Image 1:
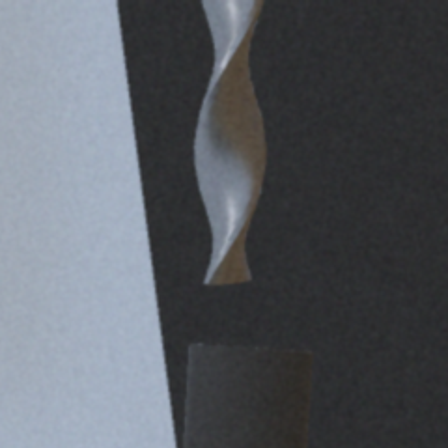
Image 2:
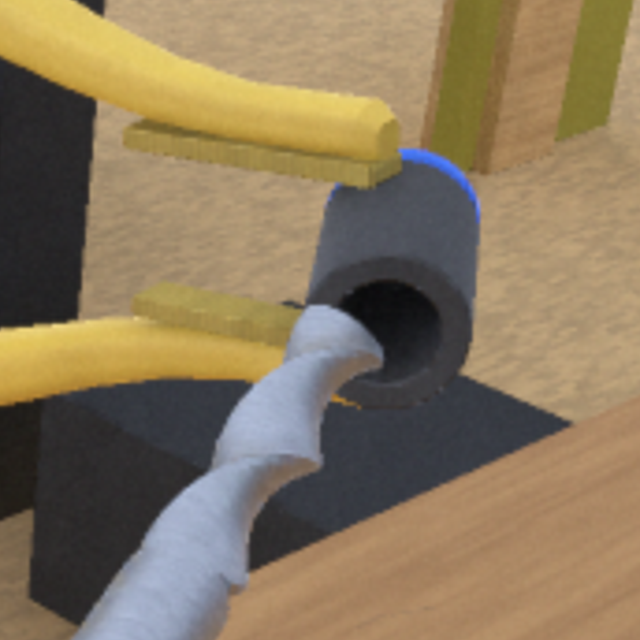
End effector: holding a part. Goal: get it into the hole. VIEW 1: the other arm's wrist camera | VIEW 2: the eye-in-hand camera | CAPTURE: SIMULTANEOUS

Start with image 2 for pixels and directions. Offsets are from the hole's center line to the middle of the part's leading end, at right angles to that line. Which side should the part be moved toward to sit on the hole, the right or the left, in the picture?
right
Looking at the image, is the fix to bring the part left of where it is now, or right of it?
The fix is to bring it right.
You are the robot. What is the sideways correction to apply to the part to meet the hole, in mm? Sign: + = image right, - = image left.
+4 mm
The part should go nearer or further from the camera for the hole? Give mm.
Further, 3 mm.
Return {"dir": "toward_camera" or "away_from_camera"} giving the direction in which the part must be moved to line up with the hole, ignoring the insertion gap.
{"dir": "away_from_camera"}
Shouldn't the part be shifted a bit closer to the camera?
No
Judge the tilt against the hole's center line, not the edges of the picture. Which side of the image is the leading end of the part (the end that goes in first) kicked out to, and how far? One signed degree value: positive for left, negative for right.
-10°
